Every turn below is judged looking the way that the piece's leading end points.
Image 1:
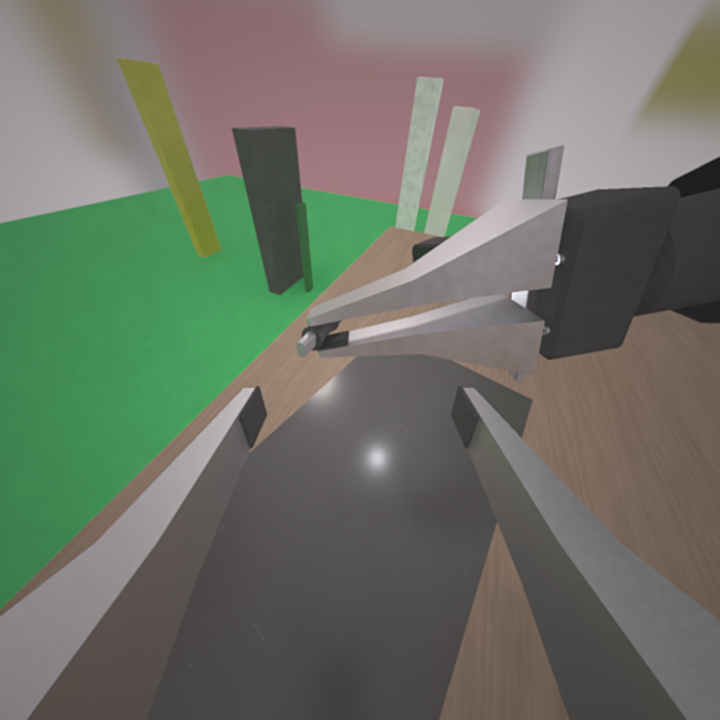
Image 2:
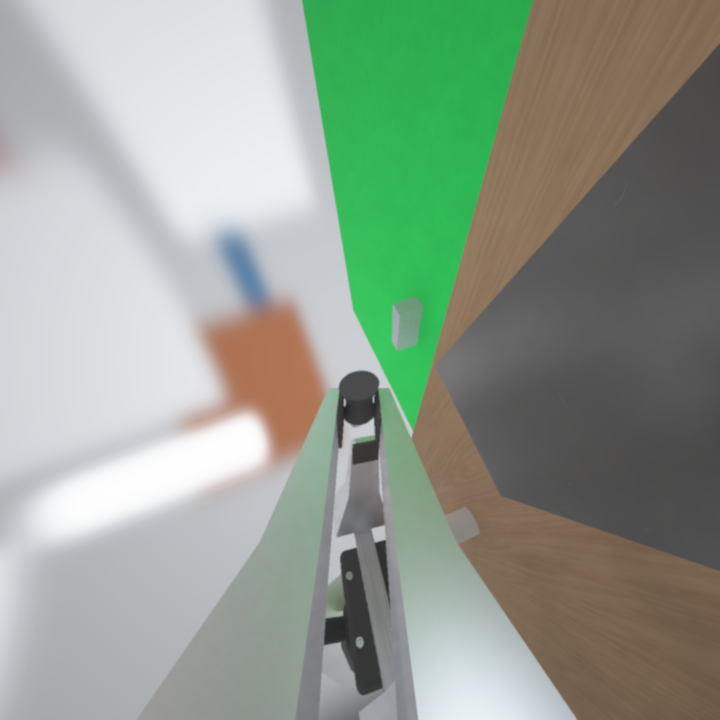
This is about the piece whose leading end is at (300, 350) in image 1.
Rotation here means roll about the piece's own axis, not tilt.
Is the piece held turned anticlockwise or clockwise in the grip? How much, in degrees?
20° anticlockwise
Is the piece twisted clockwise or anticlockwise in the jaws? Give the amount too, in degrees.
20° anticlockwise
